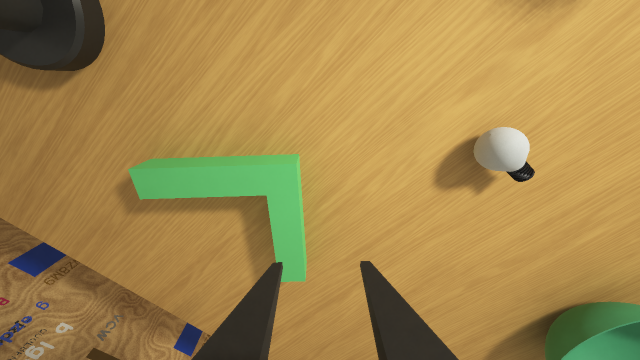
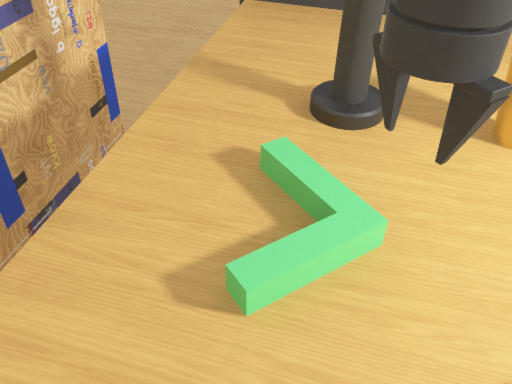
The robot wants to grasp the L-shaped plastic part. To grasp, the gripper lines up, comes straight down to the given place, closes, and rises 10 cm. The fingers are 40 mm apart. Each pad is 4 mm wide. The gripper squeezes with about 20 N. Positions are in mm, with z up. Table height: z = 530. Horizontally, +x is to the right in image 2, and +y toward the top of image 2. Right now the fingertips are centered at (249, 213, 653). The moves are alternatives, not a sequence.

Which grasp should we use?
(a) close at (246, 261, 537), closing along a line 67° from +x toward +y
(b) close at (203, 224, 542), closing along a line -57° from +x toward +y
(b)

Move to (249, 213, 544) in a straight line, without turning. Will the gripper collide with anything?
Yes.

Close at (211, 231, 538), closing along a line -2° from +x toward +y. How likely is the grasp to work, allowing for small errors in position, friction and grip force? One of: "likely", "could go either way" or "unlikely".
unlikely

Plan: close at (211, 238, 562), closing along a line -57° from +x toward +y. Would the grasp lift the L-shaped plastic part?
No
